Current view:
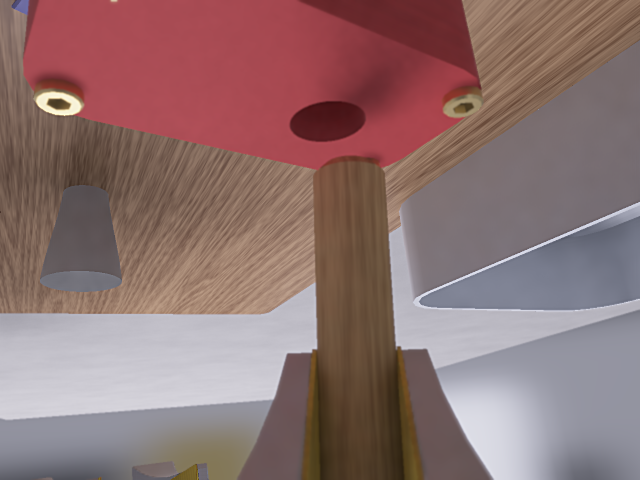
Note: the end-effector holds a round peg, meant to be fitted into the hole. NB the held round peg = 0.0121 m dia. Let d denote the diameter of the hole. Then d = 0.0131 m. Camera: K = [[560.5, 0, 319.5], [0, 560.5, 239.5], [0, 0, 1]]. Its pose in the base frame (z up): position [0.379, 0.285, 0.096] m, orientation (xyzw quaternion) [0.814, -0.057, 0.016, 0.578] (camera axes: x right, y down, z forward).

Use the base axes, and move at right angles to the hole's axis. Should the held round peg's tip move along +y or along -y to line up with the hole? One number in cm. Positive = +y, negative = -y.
0.18

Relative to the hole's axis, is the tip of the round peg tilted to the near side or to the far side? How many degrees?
Near side, 2°

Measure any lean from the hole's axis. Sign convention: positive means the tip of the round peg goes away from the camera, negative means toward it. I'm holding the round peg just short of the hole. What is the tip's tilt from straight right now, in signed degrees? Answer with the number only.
-2

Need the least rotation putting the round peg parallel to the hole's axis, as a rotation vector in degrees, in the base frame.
[-2, 4, 0]

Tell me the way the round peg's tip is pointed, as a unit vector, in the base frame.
[0.07, 0.03, -1.00]

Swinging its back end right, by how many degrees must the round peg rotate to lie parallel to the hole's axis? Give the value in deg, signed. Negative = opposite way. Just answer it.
4

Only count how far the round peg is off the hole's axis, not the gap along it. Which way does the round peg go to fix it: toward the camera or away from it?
Toward the camera, 1.9 mm.
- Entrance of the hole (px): [327, 122]
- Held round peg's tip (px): [348, 165]
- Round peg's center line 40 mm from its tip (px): [359, 414]
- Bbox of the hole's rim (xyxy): [289, 100, 366, 142]
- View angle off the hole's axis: 59°

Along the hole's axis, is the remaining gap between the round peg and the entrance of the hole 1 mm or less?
No
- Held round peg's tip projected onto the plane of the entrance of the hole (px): [343, 126]
